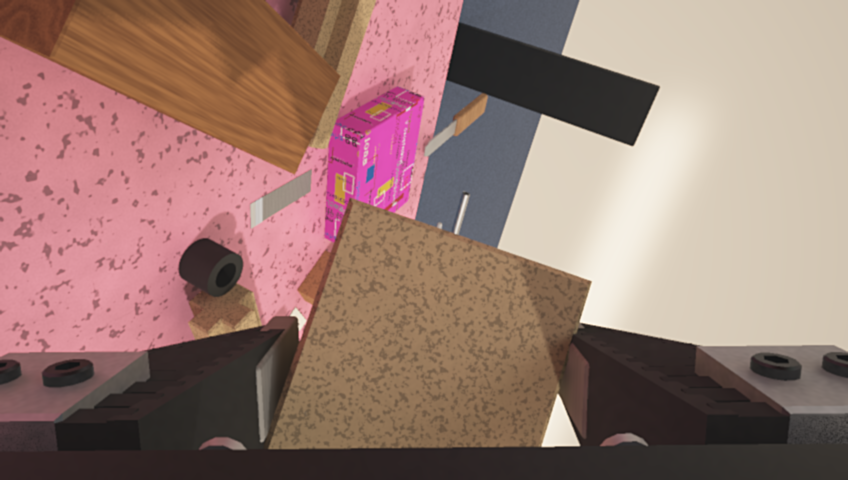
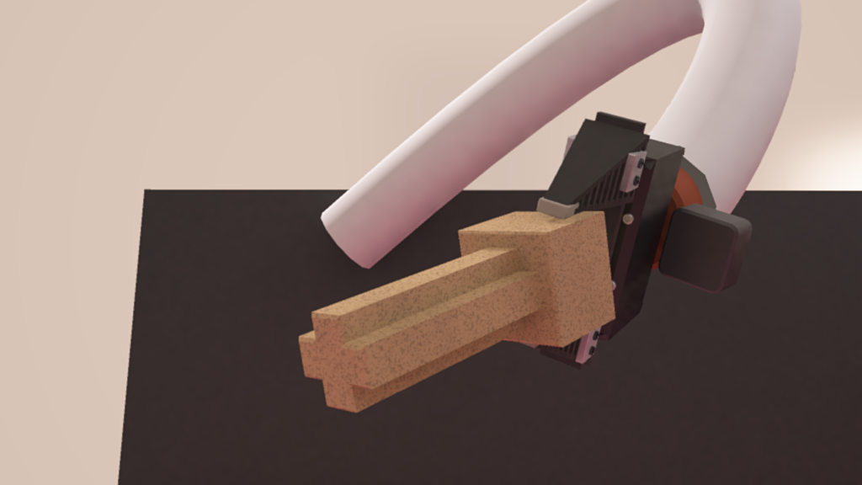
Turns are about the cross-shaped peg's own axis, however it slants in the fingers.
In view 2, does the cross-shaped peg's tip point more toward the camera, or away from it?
Toward
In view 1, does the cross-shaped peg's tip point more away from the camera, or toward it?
Away
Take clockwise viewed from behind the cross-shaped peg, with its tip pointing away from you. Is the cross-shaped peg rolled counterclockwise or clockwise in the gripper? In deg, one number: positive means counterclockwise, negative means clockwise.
-19
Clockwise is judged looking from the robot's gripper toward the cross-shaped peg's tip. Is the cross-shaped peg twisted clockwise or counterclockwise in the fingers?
Clockwise
